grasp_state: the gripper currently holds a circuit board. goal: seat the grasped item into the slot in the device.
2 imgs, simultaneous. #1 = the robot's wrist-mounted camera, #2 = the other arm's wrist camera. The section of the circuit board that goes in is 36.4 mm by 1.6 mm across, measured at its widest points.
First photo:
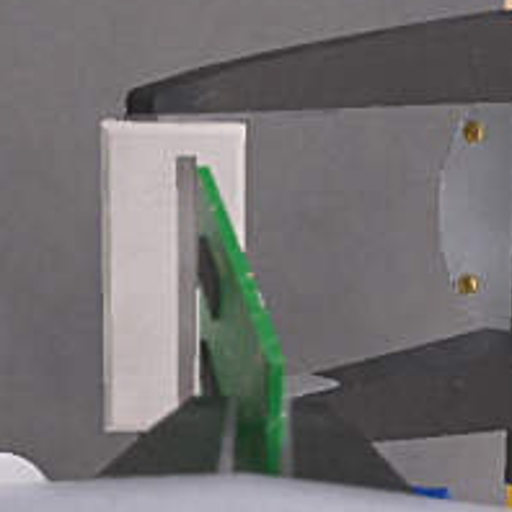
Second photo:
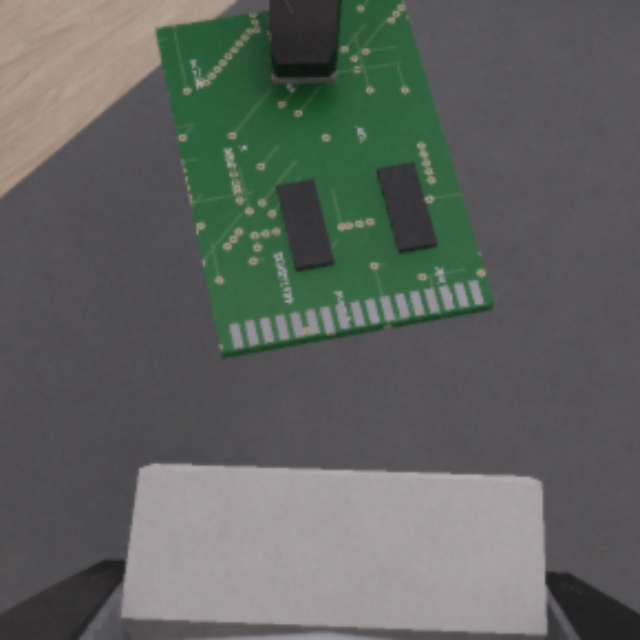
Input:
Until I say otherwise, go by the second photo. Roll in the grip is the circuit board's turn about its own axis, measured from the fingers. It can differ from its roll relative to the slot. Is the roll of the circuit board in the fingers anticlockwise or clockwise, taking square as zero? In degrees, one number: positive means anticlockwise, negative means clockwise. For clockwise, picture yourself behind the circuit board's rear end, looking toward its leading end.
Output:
1
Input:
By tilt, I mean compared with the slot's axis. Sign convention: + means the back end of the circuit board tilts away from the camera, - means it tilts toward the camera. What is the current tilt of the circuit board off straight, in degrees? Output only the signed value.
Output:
-5
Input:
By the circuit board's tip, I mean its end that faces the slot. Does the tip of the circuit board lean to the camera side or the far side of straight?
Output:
It leans to the far side, by 5°.
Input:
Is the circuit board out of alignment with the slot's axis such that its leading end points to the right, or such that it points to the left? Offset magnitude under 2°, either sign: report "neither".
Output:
right
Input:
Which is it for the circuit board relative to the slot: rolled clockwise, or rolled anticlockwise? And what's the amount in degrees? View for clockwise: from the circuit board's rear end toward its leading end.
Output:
anticlockwise, 2°
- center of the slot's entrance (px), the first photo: (186, 282)
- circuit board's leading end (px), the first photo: (203, 298)
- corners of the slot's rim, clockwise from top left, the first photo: (176, 155), (196, 155), (195, 404), (176, 405)
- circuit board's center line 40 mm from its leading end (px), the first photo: (249, 453)
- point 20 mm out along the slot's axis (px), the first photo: (190, 304)
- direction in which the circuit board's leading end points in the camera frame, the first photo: [-0.16, -0.47, 0.87]
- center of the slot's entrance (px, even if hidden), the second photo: (340, 497)
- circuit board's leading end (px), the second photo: (359, 331)
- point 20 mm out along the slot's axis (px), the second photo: (347, 359)
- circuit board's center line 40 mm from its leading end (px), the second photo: (297, 88)
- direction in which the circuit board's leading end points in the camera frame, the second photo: [0.21, 0.92, -0.32]
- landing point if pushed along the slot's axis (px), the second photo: (352, 491)
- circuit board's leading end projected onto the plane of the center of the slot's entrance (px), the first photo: (197, 273)
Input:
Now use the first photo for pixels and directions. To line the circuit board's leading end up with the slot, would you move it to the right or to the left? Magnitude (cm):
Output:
left, 0.2 cm
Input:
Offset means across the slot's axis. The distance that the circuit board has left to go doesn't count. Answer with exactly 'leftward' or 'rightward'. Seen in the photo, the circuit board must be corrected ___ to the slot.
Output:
leftward
